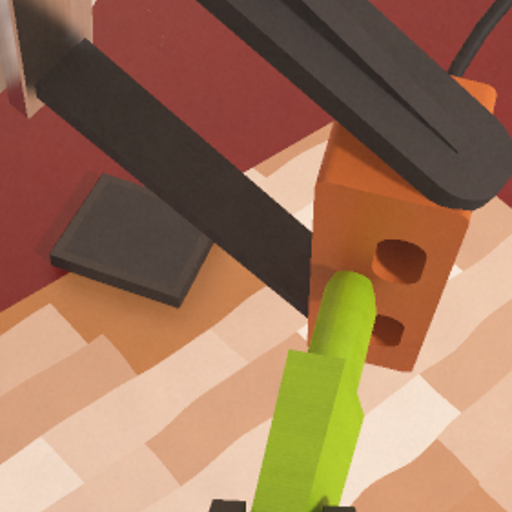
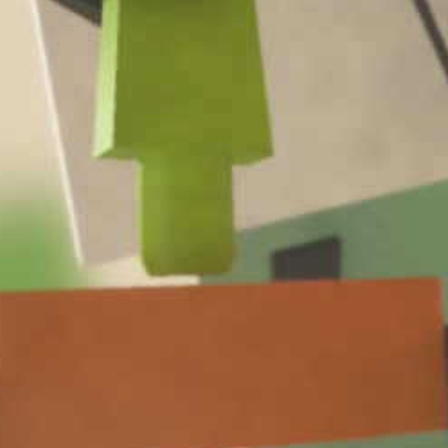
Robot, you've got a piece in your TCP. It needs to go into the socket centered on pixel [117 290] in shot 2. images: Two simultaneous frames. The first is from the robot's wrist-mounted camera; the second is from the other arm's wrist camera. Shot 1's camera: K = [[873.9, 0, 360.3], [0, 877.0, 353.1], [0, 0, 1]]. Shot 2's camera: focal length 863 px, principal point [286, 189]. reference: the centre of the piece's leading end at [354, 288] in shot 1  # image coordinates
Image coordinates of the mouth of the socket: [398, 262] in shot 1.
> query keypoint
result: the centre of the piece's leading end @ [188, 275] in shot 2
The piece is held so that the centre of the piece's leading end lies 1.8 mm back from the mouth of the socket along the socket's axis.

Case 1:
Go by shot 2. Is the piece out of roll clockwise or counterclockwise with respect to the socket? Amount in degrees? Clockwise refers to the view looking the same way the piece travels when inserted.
Counterclockwise, 11°

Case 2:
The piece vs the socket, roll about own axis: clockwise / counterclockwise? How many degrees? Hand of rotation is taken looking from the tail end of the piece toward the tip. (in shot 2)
Counterclockwise, 11°

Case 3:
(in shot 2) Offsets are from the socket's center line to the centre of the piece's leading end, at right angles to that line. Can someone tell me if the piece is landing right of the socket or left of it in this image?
It's landing right of it.

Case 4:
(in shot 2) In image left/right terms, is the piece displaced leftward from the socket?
No

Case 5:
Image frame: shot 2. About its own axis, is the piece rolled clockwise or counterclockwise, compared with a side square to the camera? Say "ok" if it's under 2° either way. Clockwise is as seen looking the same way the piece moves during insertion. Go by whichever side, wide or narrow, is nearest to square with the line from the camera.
Counterclockwise

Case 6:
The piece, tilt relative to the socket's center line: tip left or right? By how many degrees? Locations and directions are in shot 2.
0°

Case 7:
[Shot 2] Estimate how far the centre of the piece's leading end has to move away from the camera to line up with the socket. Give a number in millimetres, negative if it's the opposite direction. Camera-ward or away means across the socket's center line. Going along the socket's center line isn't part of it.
4.5

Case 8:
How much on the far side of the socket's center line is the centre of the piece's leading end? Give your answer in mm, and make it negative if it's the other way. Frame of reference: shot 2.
-4.5
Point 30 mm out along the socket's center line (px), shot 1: [356, 436]
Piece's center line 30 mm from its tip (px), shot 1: [311, 453]
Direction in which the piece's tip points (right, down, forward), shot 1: [0.23, -0.90, 0.36]
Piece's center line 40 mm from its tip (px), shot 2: [181, 19]
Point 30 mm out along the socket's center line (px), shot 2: [114, 100]
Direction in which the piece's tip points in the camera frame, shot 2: [0.05, 0.99, -0.14]
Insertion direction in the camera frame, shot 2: [0.05, 0.99, -0.14]
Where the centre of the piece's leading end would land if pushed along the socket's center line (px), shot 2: [189, 286]
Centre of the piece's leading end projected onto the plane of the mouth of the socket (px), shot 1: [357, 279]
